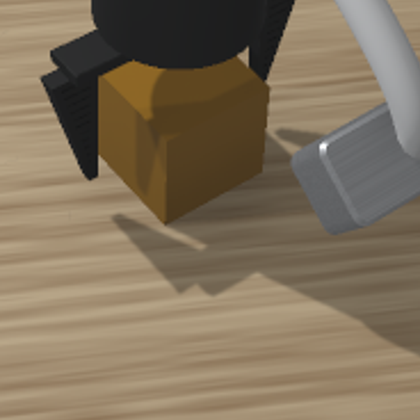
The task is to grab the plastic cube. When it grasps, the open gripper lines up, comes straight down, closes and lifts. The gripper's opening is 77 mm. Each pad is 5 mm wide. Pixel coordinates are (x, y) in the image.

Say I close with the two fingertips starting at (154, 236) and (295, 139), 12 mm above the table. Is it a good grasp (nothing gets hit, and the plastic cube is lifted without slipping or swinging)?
No
